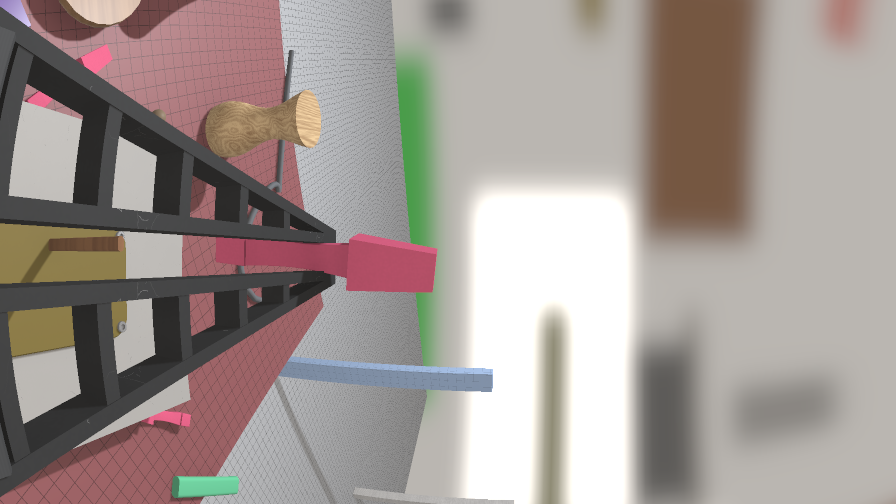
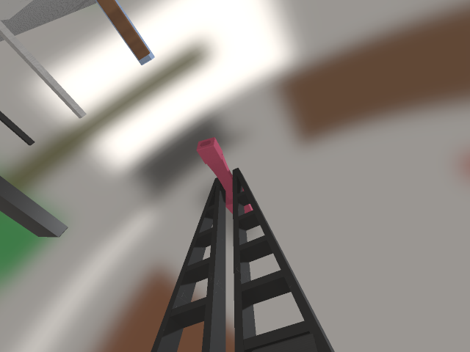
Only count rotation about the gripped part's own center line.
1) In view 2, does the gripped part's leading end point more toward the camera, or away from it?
toward
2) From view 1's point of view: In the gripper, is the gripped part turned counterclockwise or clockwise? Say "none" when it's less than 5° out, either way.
counterclockwise
